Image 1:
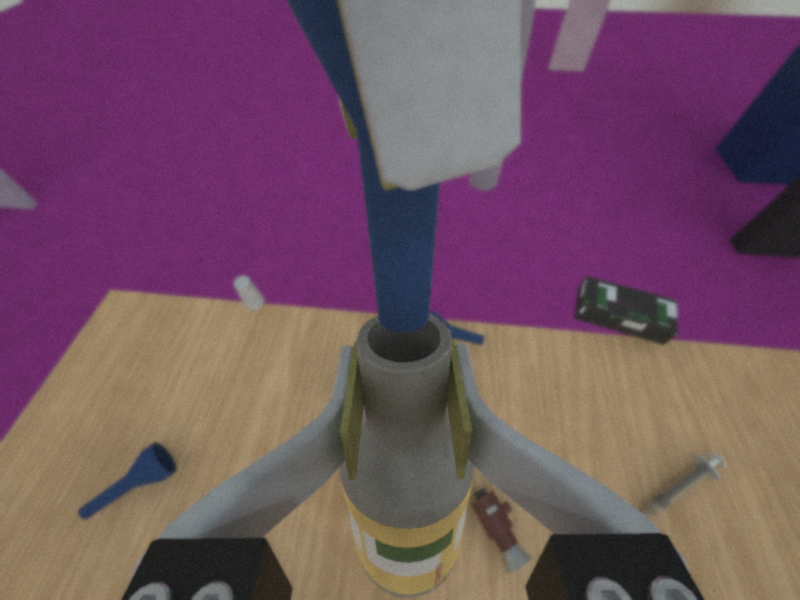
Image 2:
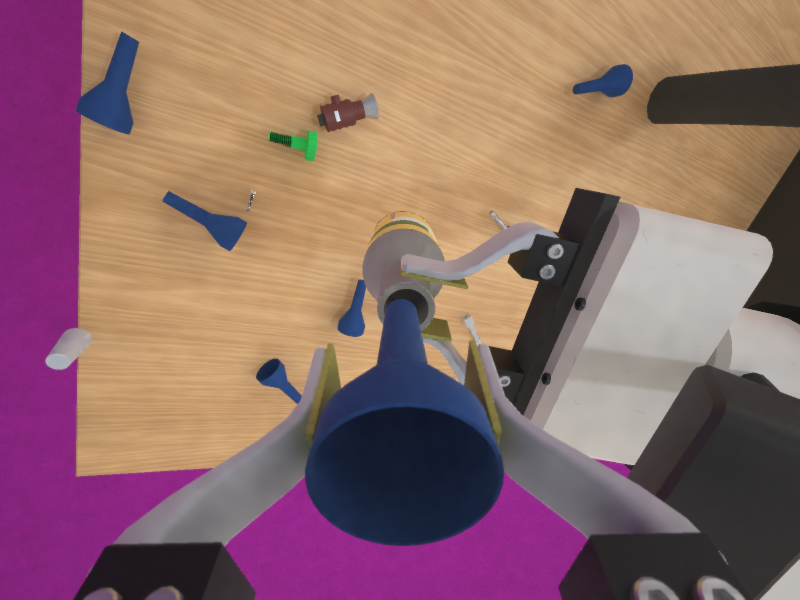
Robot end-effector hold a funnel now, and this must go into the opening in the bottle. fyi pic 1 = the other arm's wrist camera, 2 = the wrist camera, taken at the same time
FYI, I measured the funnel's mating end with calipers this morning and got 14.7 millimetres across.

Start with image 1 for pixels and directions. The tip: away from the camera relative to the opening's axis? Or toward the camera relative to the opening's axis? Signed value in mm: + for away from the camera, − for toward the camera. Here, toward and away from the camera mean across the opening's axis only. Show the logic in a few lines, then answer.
Image 1: tip at (403, 316), opening at (404, 336)
Image 2: tip at (401, 313), opening at (406, 309)
Let g be the gap along the axis, d the offset away from image 1's camera, and s the offset to the right in image 1
s ≈ 0.0 mm
In image 1 it looks 4.6 mm out along the axis: 0.76 g + 0.65 d = 4.6
In image 2 it looks -1.9 mm across the axis (right is positive): -0.96 d + 0.27 s = -1.9
Solving: g = 4.4 mm, d = 2.0 mm
Final answer: 2.0
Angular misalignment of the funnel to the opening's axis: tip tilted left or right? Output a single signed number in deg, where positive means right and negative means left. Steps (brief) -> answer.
Tip at (403, 316)
20 mm back along its center line: (402, 237)
If it were straight, that would be at (402, 237)
The difference has a component of 0.0 px left
At about 5.0 px/mm, that's 0.0 / 5.0 = 0.0 mm
Its tail end leans asin(0.0 / 20) = 0° that way
Final answer: 0
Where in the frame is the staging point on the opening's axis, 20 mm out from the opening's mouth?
(402, 261)
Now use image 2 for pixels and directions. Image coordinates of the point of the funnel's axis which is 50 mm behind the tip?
(403, 403)
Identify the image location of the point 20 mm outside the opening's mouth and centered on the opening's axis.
(407, 335)
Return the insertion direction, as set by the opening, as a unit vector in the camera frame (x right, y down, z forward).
[-0.01, -0.39, 0.92]
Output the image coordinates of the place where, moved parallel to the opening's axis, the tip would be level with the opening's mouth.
(401, 308)
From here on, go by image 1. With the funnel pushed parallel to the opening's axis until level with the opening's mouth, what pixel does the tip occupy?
(403, 330)
